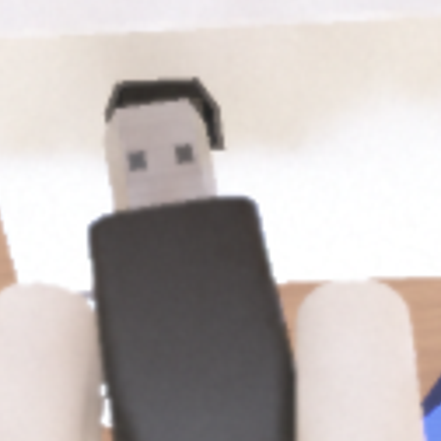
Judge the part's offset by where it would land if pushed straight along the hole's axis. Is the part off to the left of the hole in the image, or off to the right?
It's off to the left.
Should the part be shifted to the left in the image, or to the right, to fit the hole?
It should be shifted to the right.
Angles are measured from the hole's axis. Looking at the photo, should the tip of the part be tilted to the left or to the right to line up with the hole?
To the right.
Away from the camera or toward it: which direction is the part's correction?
Away from the camera.
